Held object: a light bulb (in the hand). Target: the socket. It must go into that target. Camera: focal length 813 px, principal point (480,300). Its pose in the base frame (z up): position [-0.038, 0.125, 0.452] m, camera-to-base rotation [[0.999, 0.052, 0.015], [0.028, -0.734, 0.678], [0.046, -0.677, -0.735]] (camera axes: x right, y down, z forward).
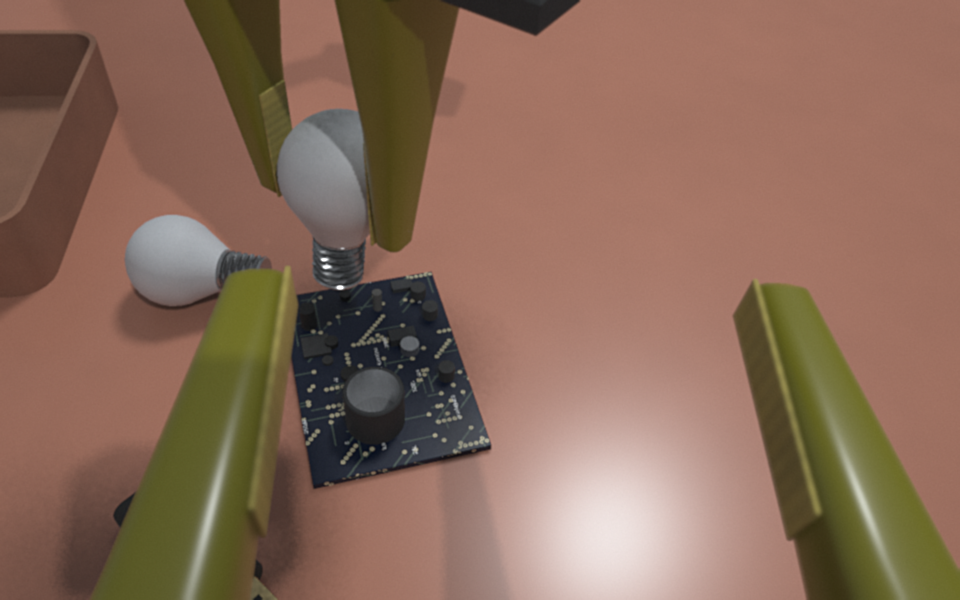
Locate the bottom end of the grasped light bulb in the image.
(338,275)
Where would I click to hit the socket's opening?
(373,390)
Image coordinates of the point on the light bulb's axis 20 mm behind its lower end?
(340,213)
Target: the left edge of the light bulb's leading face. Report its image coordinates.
(312,275)
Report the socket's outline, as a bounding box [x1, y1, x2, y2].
[346, 369, 399, 411]
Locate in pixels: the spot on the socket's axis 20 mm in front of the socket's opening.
(369,347)
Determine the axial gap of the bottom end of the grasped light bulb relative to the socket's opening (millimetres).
36
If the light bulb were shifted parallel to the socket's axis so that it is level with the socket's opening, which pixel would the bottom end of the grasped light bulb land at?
(348,358)
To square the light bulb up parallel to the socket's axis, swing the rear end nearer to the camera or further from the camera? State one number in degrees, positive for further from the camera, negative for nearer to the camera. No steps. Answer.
-8
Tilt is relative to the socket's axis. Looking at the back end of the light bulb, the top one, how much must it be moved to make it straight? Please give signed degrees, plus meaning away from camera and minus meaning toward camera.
-8°
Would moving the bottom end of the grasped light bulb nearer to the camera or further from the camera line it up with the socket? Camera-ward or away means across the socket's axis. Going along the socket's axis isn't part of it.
Nearer
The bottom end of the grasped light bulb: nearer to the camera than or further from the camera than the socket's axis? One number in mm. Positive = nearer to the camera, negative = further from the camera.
-13
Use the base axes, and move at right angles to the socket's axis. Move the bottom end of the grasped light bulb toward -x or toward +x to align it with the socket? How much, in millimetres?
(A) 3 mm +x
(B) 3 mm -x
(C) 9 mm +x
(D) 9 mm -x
C
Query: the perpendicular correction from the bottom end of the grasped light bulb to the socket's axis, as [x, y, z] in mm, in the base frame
[9.0, -11.3, 0.0]
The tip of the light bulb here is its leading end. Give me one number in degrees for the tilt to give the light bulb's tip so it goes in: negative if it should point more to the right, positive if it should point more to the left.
-6°
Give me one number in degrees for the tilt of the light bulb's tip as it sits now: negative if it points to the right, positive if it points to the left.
+6°
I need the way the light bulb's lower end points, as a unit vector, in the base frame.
[-0.08, -0.15, -0.99]
